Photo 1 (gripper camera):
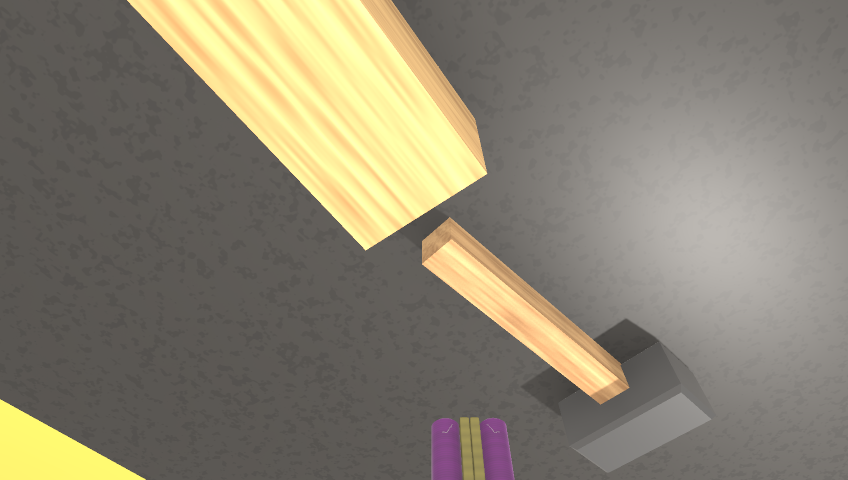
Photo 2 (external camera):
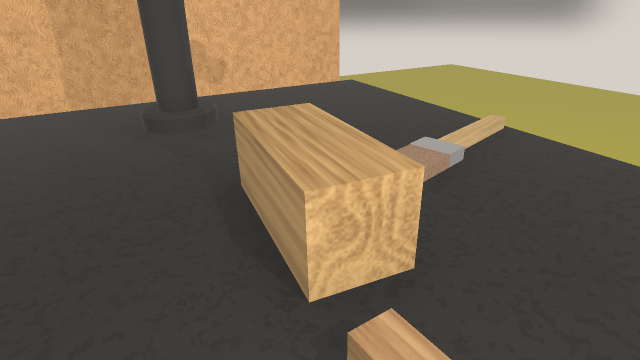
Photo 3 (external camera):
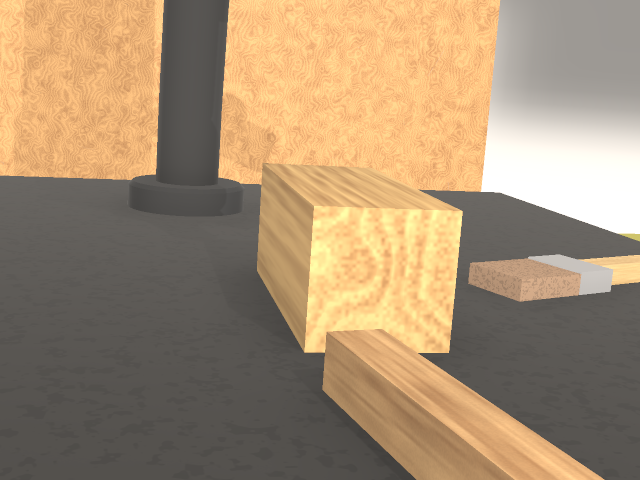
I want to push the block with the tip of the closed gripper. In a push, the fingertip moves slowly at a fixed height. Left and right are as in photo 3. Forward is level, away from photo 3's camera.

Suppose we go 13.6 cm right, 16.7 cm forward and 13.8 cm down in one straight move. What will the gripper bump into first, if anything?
Nothing
